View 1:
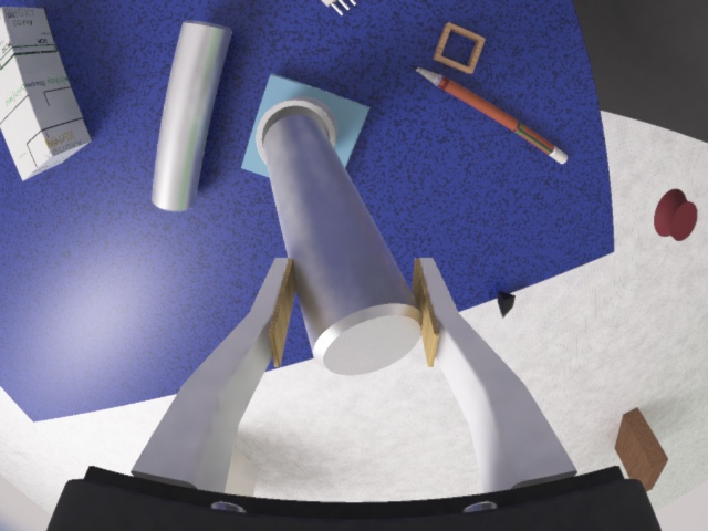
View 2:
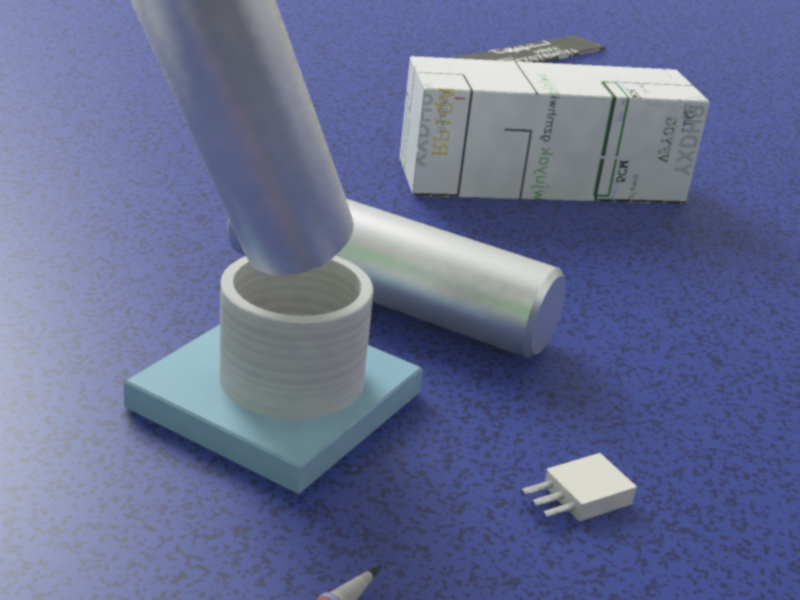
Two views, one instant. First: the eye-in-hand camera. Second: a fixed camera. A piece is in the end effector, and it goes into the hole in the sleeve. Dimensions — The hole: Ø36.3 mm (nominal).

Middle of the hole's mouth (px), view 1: [295, 139]
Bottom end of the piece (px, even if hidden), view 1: [294, 142]
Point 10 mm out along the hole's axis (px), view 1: [292, 142]
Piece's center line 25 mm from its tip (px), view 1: [303, 166]
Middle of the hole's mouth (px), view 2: [297, 282]
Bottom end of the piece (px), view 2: [301, 241]
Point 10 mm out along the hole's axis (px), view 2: [299, 251]
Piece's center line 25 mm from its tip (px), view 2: [272, 170]
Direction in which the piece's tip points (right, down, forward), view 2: [0.24, 0.71, 0.66]
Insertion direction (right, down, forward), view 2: [-0.10, 0.87, 0.49]
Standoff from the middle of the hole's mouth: 14.1 mm
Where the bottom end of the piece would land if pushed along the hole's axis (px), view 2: [298, 286]
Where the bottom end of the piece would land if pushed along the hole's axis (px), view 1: [298, 137]
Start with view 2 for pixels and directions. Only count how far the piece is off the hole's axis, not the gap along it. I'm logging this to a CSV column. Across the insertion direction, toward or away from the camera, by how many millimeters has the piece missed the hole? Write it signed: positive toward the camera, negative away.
1.9
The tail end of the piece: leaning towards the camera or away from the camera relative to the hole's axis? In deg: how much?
13° towards
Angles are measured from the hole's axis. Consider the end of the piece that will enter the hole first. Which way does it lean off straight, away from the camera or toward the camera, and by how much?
Away from the camera, 13°
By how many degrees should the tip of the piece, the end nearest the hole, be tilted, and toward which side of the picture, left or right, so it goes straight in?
20° to the left
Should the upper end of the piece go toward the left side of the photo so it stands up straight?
No
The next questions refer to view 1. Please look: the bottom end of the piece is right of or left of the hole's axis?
Right
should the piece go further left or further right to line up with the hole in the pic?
further left
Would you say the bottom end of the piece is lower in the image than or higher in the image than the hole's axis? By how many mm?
0.8 mm higher
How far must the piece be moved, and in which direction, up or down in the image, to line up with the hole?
0.8 mm down
